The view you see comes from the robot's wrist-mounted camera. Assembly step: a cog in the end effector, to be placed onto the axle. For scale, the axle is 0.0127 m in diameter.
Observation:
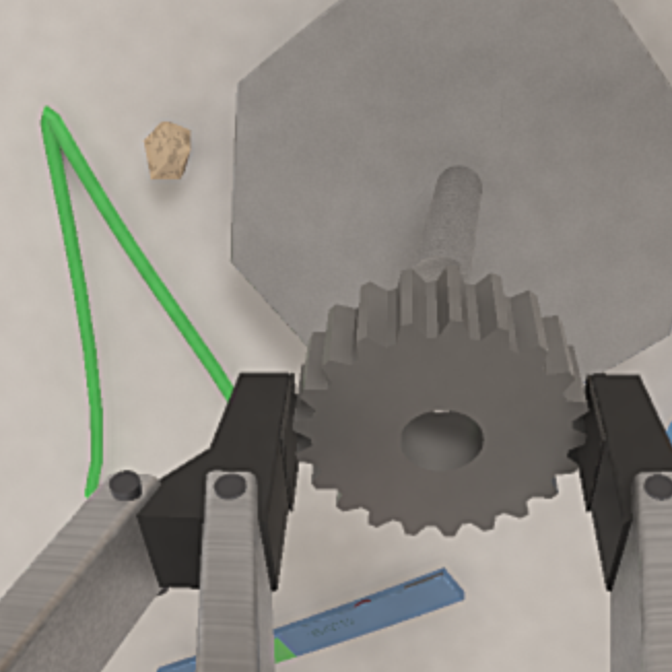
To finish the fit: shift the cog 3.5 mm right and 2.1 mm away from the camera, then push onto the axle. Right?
No. That move goes the wrong way. Tilt the cog's tail end 8 degrees left and 6 degrees toward the camera, pivoting on its leading end. Shift the cog 3.5 mm left and 2.1 mm away from the camera. Then guide it straight on.
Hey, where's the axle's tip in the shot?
(439, 282)
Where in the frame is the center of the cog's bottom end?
(439, 382)
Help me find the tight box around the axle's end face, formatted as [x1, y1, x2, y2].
[410, 255, 469, 308]
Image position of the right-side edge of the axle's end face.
(468, 287)
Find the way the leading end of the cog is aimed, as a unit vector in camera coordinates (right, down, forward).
[0.01, -0.62, 0.78]
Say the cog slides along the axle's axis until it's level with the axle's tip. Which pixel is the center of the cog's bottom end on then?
(457, 276)
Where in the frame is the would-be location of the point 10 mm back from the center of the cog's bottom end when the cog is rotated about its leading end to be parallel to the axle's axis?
(433, 416)
